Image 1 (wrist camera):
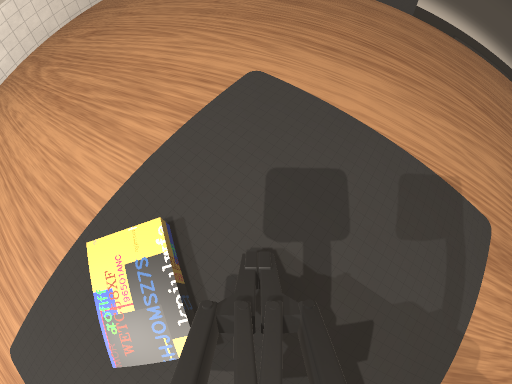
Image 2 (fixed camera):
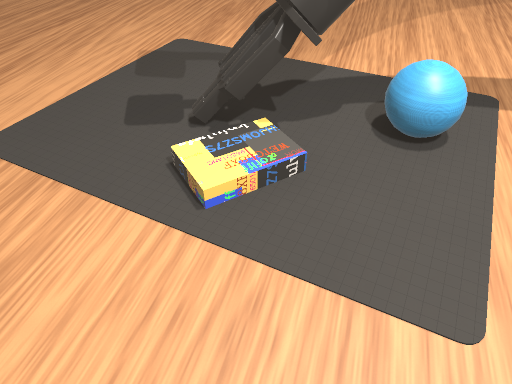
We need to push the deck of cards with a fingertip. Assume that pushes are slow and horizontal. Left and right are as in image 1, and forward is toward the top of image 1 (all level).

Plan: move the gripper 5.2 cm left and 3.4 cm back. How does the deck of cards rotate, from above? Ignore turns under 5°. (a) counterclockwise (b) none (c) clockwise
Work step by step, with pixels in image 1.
The push goes from (258, 262) to (169, 314).
In image 1, it goes mostly left.
The center of mass is at (138, 295).
The push's line passes below the center of mass.
Pushing left, below the center of mass, turns it clockwise.
Answer: c

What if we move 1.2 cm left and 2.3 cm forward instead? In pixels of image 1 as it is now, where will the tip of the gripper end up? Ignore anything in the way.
(238, 224)

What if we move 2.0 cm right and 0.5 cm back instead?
(292, 270)
